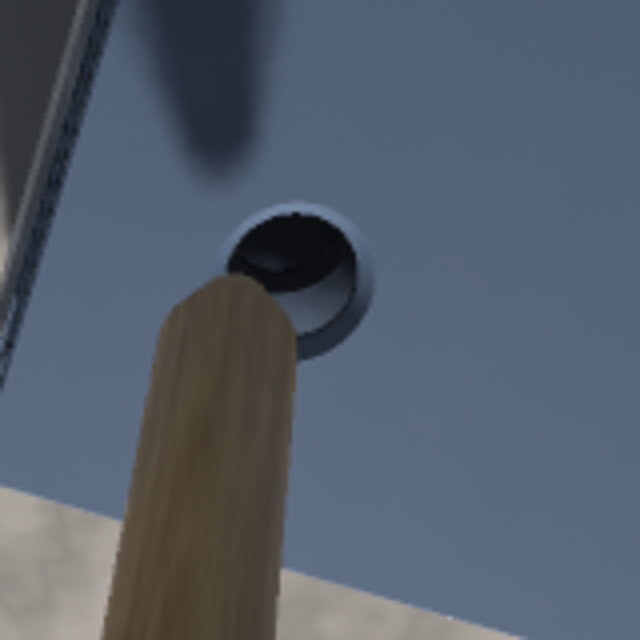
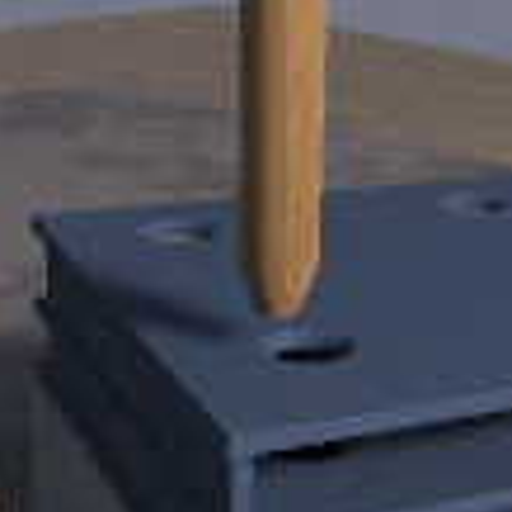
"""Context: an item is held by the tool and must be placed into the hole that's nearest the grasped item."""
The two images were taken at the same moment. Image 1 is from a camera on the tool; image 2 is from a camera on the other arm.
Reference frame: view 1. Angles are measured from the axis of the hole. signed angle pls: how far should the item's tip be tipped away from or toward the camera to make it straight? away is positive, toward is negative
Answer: +6°
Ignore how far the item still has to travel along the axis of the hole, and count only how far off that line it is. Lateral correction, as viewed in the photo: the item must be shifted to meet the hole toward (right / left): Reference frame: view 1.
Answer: Right
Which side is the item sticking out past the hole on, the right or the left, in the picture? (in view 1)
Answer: left
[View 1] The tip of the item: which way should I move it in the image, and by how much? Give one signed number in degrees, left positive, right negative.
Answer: 6°
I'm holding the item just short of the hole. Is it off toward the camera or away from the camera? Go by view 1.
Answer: It's off toward the camera.
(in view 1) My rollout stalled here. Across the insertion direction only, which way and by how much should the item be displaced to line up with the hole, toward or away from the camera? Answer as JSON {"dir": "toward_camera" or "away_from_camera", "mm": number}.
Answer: {"dir": "away_from_camera", "mm": 2}
